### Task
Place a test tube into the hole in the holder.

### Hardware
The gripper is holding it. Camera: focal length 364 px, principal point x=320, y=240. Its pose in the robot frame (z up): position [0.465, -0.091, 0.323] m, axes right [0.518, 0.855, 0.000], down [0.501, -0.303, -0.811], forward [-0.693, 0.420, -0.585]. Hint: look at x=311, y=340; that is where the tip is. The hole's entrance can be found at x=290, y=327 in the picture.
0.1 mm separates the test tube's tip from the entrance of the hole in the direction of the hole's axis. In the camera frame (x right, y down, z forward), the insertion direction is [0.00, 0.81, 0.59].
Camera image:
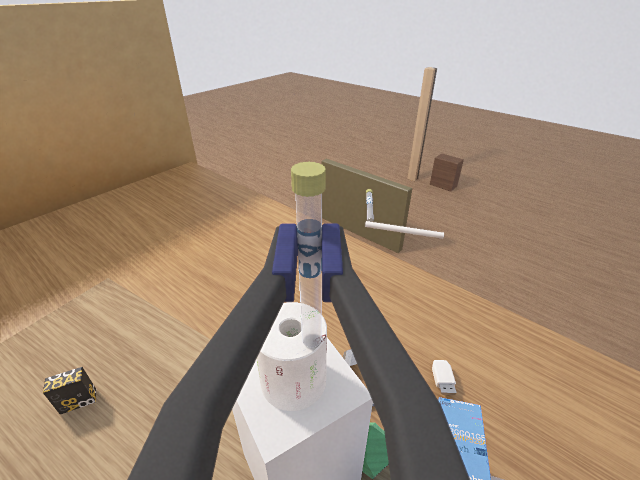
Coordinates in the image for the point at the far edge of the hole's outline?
x=290, y=318

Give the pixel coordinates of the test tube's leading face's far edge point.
x=311, y=333

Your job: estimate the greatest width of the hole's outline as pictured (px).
23

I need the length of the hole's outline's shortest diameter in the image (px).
18

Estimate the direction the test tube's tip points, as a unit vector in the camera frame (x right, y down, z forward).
[0.00, 0.81, 0.59]

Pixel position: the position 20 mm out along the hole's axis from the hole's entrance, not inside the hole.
x=288, y=300

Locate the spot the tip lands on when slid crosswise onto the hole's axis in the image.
x=290, y=326

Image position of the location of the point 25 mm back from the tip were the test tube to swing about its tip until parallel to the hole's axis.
x=311, y=306

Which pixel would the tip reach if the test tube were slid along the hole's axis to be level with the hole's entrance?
x=311, y=340

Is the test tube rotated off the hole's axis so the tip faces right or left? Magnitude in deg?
0 degrees

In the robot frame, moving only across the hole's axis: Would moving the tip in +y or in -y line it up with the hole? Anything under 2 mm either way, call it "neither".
-y

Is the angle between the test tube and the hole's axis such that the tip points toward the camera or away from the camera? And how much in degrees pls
0 degrees

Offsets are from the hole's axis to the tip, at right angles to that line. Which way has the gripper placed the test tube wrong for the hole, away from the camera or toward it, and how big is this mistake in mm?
Toward the camera, 10 mm.

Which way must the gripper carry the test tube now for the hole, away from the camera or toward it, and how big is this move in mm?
Away from the camera, 10 mm.

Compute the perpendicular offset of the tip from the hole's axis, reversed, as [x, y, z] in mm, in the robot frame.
[-13.5, -5.1, 0.0]

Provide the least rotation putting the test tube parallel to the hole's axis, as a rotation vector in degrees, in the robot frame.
[0, 0, 0]

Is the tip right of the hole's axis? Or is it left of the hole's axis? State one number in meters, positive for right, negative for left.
0.011

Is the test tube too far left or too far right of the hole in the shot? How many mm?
Right, 11 mm
